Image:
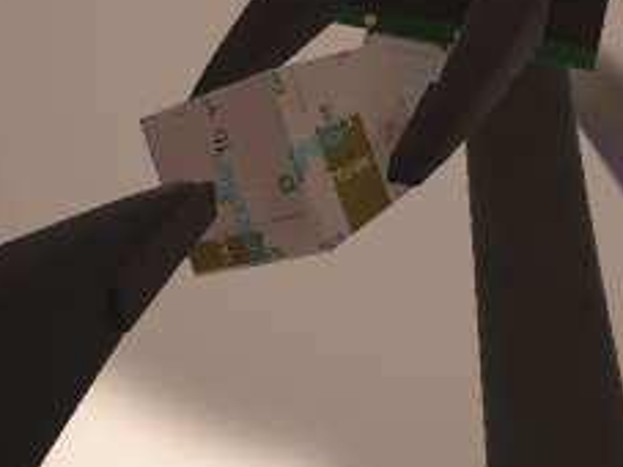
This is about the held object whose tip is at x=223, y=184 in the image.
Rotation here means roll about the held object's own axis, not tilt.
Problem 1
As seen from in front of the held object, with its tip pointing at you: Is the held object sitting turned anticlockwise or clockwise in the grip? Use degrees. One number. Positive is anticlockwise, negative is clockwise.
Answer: 30

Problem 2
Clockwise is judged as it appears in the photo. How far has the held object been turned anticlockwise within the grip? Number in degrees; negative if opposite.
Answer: 30

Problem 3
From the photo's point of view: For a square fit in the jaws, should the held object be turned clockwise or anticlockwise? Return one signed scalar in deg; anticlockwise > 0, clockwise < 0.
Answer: -30
